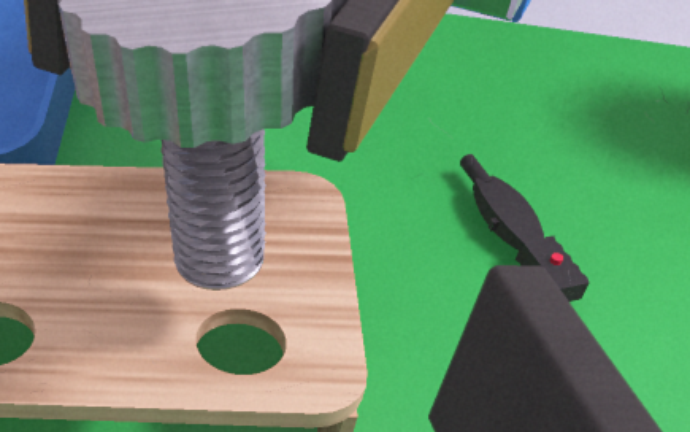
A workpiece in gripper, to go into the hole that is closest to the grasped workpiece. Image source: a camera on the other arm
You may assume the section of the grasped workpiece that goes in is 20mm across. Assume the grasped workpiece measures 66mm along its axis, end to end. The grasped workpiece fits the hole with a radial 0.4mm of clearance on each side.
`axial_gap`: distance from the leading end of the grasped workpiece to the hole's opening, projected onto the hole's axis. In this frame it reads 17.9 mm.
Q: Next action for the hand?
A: Swing the workpiece's rear end 6° to the right and 4° away from the viewer, pivoting on its tip. Shift the workpiece 0.0067 m to the right and 0.0062 m toward the viewer. Then push it straight in.
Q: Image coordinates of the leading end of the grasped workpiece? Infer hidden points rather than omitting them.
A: [219, 259]
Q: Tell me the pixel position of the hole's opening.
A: [240, 341]
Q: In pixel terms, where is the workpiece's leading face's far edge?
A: [222, 229]
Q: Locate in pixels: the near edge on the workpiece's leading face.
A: [216, 290]
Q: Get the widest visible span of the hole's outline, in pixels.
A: 91 px
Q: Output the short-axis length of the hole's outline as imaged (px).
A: 66 px
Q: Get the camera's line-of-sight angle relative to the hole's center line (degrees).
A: 44°
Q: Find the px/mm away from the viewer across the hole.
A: 3.2
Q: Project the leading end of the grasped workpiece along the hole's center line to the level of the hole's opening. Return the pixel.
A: [213, 318]
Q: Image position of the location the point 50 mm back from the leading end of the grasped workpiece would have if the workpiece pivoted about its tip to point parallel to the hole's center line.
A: [240, 39]
